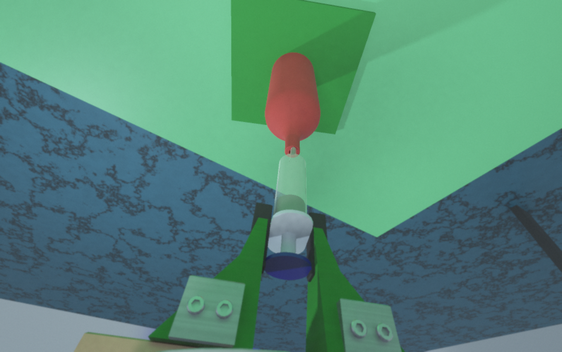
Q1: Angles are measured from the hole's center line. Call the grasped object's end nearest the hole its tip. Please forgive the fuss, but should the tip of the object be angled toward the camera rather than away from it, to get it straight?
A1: Yes
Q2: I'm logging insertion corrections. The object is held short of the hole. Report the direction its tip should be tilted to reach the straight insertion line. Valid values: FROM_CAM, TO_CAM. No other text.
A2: TO_CAM
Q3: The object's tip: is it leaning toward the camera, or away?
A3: away
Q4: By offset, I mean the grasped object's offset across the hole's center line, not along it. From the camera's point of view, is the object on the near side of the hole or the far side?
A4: The near side.
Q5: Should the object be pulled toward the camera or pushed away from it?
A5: pushed
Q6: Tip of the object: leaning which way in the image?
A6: Right
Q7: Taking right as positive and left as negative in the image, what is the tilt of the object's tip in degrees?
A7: 2°
